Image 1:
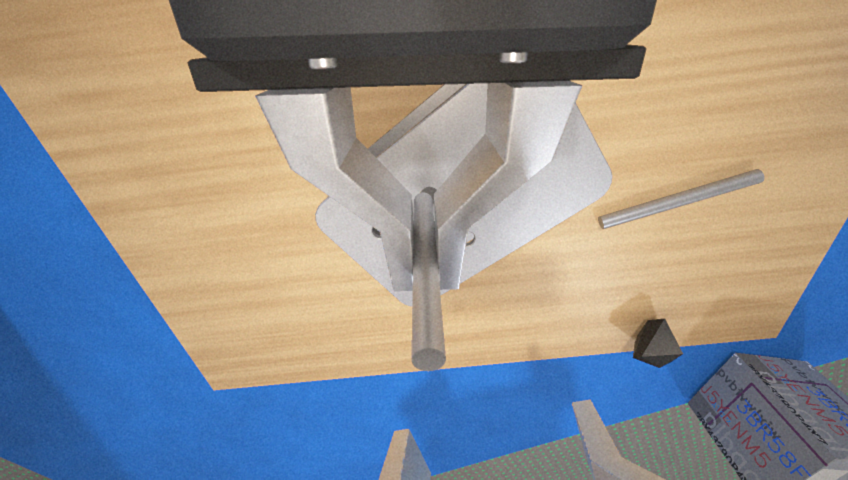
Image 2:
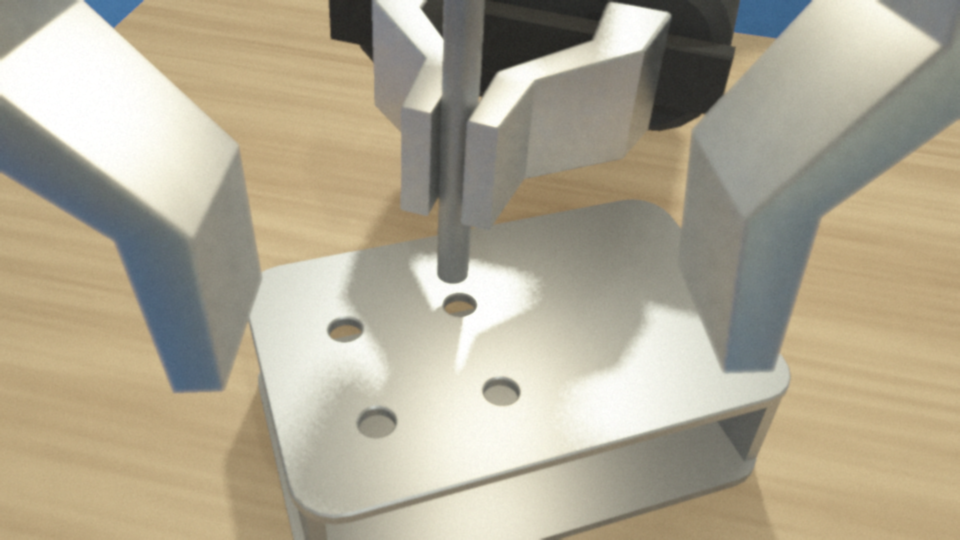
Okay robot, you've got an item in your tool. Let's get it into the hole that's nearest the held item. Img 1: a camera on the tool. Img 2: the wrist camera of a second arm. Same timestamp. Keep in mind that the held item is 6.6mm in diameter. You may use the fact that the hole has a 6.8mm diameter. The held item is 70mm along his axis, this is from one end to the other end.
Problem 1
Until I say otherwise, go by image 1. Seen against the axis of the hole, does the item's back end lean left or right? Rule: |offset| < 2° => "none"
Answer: none
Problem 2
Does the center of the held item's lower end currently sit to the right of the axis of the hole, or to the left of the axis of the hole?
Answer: Left
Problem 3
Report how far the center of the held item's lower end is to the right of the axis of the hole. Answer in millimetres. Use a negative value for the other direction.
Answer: -2.3
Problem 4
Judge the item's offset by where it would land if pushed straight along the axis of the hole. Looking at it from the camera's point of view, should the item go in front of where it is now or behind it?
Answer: behind
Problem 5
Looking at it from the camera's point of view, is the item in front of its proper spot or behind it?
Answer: front
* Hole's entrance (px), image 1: x=429, y=196
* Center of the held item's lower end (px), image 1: x=423, y=200
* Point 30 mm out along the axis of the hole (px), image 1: x=432, y=237
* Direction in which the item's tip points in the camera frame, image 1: [-0.03, -0.54, 0.84]
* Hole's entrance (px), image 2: x=459, y=304
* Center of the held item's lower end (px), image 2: x=452, y=273
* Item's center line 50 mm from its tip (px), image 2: x=461, y=58
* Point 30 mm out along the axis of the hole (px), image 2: x=465, y=191
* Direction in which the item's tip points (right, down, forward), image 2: [-0.05, 0.74, 0.67]
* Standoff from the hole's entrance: 6.9 mm
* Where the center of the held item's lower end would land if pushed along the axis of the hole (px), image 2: x=451, y=297
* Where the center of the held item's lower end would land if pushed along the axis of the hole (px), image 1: x=422, y=192
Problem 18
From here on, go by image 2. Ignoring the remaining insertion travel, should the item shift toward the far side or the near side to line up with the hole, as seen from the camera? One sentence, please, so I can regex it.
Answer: It should shift toward the near side.
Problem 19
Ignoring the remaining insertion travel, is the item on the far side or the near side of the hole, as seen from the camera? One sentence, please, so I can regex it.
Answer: It is on the far side.
